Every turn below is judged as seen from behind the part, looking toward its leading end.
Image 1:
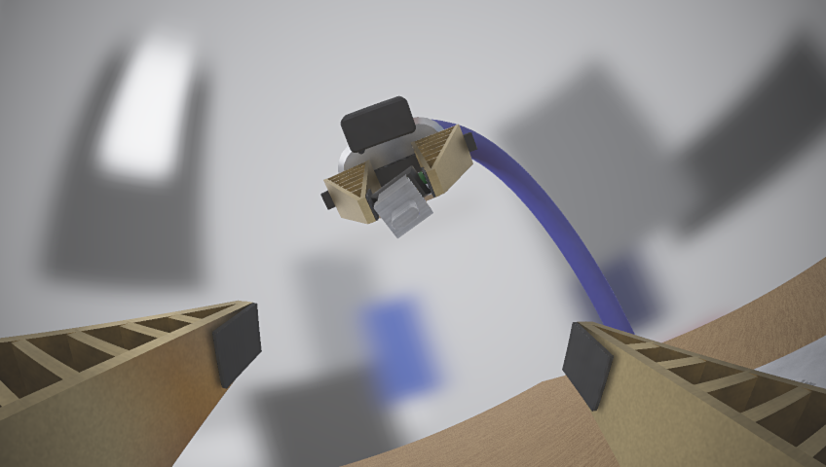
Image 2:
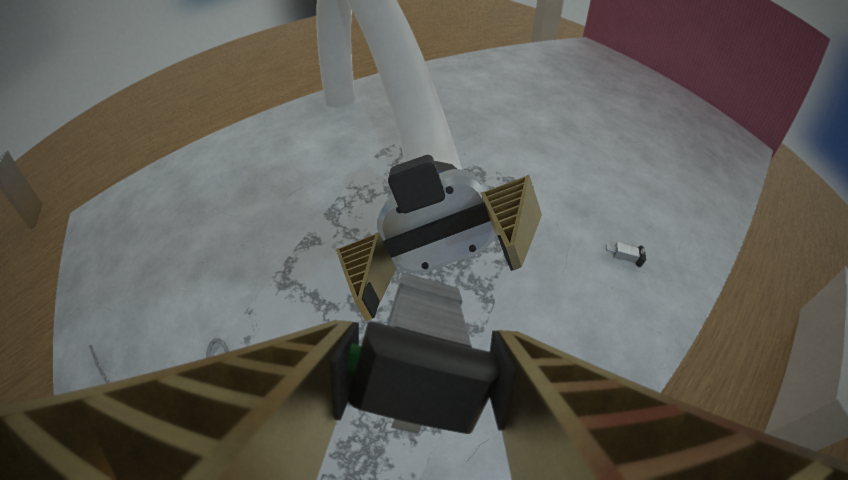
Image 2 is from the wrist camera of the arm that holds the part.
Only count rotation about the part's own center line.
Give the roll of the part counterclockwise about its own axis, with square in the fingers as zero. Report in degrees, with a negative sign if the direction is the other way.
-14
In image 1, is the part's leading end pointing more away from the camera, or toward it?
toward
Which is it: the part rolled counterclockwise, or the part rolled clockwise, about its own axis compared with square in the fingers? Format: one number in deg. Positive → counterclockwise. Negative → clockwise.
-14
